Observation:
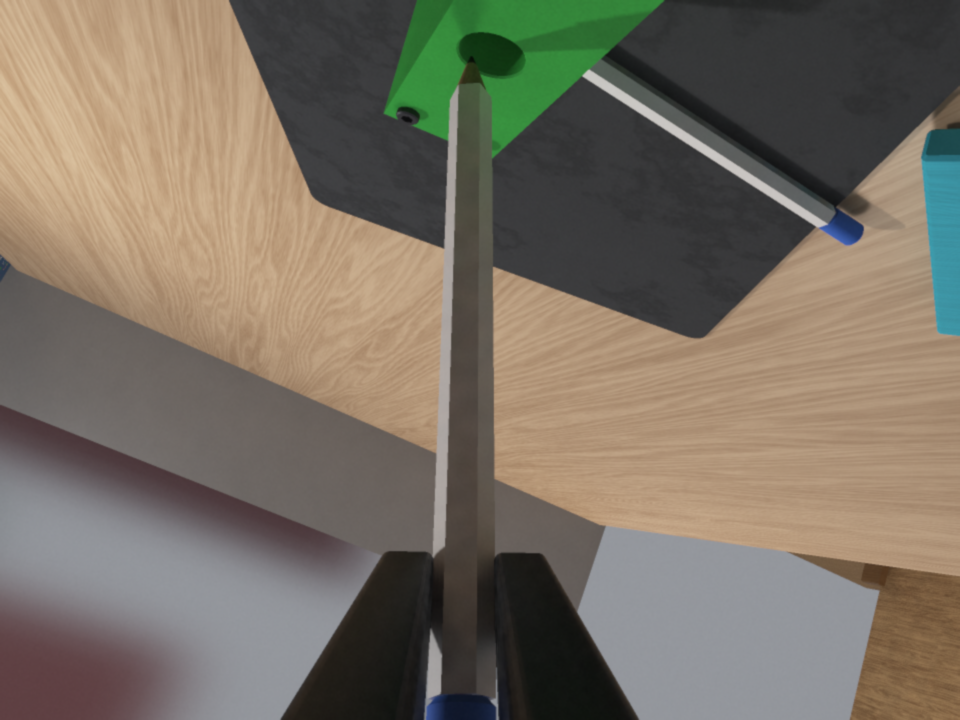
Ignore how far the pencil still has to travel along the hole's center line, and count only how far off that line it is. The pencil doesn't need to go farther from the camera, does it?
No, it doesn't.

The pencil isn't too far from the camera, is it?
Yes, it is.

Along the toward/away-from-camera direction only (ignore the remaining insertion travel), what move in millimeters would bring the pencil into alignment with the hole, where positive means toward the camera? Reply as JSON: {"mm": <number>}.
{"mm": 1}

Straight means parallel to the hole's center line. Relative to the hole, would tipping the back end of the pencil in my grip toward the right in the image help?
No

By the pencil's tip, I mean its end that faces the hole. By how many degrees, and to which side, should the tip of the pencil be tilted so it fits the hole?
9.2° to the right

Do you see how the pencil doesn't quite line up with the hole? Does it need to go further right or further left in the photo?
It needs to go further right.

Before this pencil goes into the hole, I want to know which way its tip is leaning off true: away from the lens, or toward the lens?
Away from the lens

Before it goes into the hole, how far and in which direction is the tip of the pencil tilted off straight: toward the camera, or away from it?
22.3° away from the camera

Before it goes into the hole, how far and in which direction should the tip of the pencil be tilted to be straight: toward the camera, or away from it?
22.3° toward the camera
